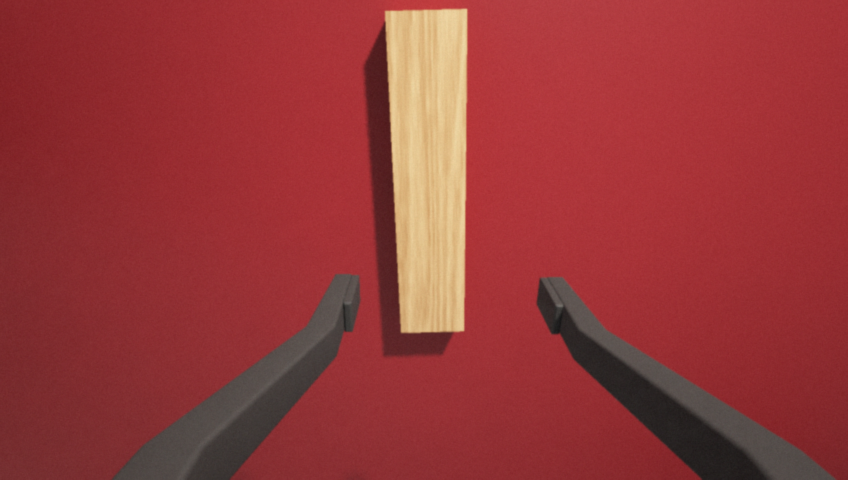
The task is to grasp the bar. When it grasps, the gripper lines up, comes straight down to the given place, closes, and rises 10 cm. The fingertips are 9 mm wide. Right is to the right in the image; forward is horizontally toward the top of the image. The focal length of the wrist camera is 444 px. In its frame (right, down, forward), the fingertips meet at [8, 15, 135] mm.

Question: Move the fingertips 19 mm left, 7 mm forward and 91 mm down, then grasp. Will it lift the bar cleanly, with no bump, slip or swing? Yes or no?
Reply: No

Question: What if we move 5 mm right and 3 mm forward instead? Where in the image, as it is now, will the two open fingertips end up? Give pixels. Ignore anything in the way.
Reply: [376, 278] and [555, 281]

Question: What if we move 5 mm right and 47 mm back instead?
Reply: [380, 411] and [538, 412]

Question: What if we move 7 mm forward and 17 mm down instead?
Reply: [364, 244] and [526, 247]

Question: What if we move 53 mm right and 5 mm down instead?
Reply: [529, 279] and [699, 282]

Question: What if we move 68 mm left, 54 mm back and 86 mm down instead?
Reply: [256, 303] and [358, 304]

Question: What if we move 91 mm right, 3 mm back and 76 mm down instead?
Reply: [575, 218] and [689, 220]

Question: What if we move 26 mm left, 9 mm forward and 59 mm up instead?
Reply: [162, 405] and [478, 408]
